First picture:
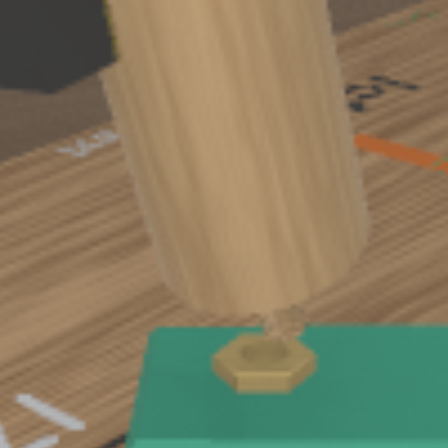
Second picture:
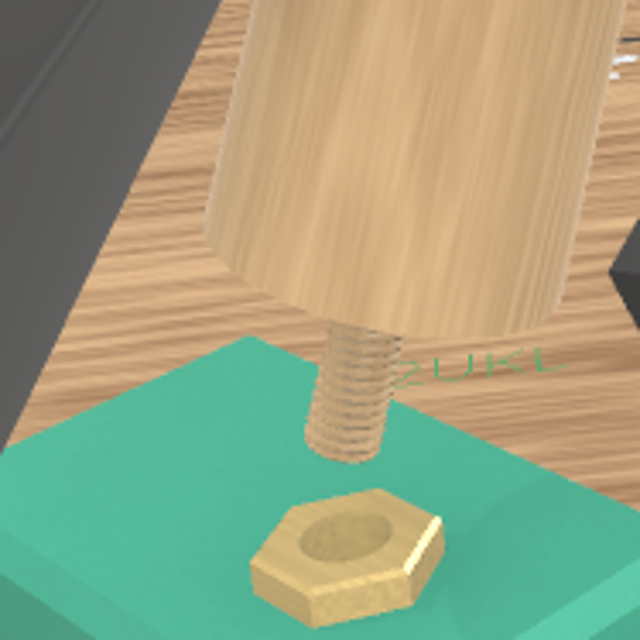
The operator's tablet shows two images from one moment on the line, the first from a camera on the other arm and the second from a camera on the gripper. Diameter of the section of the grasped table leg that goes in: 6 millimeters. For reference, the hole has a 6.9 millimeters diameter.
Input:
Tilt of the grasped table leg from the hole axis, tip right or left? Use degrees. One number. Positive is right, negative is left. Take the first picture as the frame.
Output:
11
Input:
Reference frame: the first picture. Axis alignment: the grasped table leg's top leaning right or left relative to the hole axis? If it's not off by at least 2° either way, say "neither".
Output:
Left
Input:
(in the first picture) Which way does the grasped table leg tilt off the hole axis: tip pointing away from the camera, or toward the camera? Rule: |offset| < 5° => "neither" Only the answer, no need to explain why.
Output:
Away
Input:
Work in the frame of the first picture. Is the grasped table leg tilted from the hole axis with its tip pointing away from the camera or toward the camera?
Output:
Away
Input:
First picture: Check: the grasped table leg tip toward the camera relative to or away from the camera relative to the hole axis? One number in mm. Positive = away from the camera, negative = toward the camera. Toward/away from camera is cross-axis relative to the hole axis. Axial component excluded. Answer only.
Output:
-2.6
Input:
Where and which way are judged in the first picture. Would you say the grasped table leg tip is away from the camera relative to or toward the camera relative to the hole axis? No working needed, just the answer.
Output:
Toward
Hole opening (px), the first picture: (264, 352)
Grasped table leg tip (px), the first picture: (285, 327)
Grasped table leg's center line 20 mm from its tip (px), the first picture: (255, 211)
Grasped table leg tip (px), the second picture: (341, 444)
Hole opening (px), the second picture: (346, 536)
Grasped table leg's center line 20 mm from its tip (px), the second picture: (397, 191)
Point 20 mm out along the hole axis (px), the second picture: (314, 279)
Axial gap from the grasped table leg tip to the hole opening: 5.2 mm
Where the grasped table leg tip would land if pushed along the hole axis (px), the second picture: (349, 508)
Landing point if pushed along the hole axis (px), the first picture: (284, 361)
